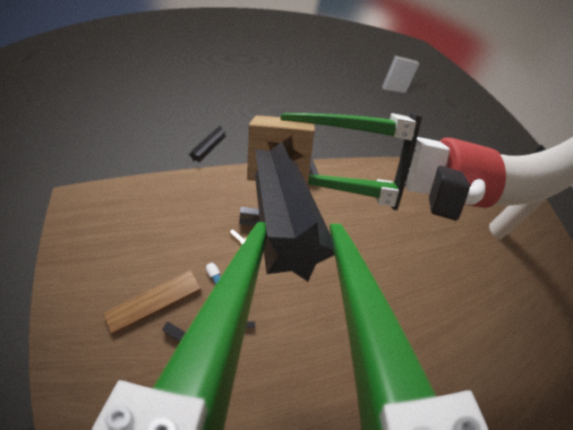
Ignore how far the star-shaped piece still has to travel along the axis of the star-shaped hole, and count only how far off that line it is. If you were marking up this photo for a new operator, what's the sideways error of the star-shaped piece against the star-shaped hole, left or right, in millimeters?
Left, 5.8 mm
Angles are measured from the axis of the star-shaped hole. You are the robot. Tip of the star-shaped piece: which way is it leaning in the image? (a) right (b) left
b
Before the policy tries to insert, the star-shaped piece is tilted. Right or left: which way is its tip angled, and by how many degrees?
Left, 11 degrees
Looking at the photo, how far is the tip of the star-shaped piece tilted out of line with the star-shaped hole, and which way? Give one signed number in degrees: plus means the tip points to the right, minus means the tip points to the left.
-11°
